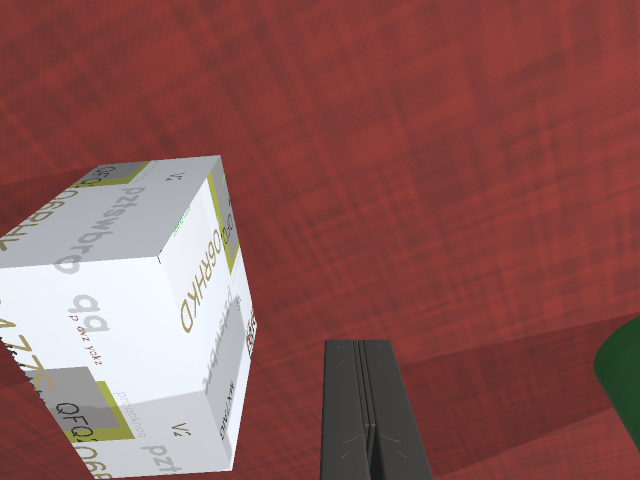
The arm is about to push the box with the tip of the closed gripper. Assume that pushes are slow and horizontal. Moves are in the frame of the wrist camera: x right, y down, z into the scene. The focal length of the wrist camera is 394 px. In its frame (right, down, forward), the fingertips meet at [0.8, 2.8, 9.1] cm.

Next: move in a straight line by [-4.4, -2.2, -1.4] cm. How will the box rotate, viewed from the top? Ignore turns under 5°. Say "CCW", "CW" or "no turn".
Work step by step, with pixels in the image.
The push goes from [355, 363] to [138, 270].
In the image, it goes mostly left.
The center of mass is at [161, 308]. Projected to the push's height, it's at [134, 362].
The push's line passes above the center of mass.
Pushing left, above the center of mass, turns it counterclockwise.
Answer: CCW

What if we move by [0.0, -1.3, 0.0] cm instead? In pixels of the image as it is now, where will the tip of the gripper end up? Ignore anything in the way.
[355, 307]

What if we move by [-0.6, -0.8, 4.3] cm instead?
[327, 298]
